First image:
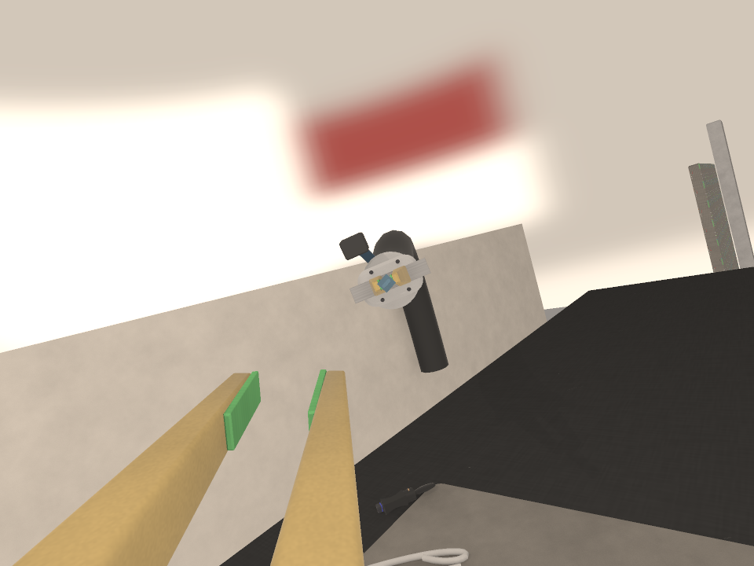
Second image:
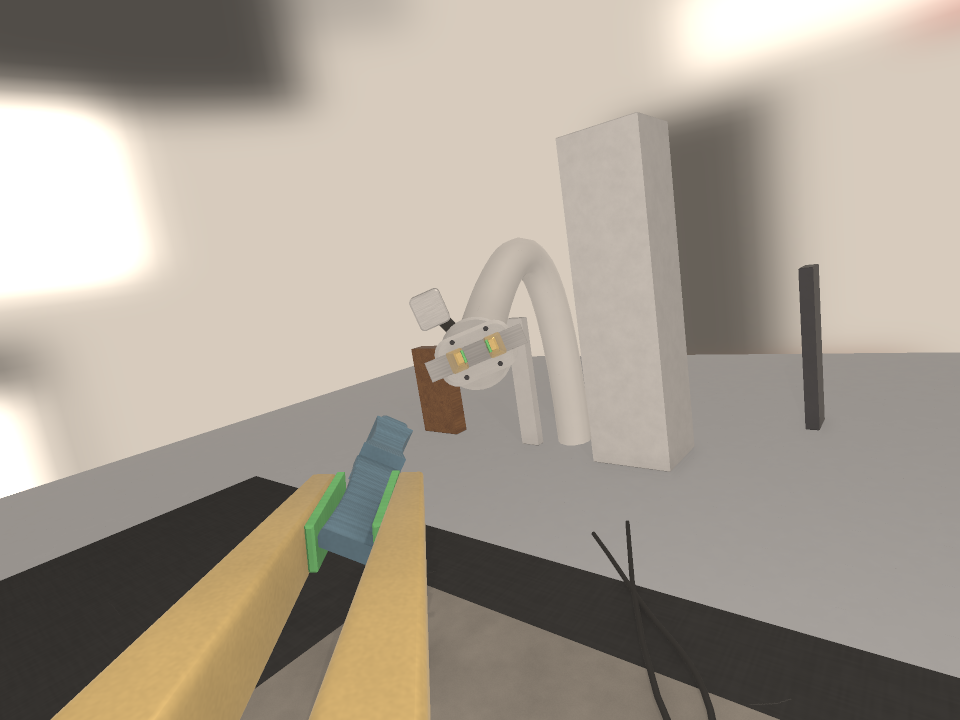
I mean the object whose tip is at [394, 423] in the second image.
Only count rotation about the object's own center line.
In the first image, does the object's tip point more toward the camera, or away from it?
Toward
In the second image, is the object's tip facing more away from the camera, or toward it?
Away
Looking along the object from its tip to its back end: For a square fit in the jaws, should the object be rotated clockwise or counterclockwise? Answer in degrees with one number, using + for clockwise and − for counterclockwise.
26
